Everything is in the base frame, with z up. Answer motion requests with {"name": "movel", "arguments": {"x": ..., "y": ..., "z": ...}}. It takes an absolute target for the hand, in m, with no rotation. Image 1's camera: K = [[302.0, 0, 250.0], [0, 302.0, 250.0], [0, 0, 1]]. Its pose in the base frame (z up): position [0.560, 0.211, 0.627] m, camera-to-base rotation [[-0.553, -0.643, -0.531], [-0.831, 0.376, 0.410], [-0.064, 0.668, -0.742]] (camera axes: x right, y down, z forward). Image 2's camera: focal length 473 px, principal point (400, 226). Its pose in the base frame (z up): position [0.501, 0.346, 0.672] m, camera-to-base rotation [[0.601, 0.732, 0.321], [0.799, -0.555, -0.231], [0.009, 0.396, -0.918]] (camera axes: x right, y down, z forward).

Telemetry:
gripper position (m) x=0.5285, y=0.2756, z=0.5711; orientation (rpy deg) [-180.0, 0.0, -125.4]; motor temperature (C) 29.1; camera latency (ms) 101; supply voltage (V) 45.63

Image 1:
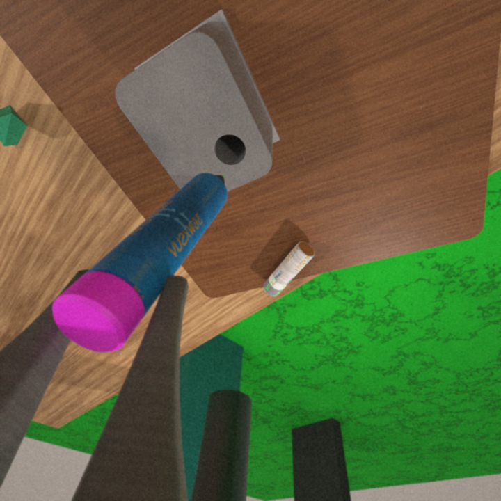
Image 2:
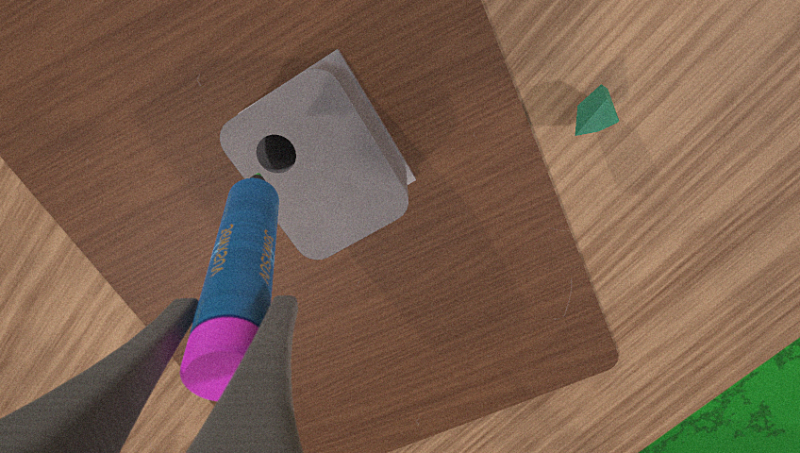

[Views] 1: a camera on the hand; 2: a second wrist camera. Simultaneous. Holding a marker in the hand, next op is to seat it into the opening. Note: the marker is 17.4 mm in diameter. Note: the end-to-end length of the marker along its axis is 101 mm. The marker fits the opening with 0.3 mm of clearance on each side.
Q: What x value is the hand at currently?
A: 0.5285 m
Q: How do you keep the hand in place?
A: {"name": "movel", "arguments": {"x": 0.5285, "y": 0.2756, "z": 0.5711}}
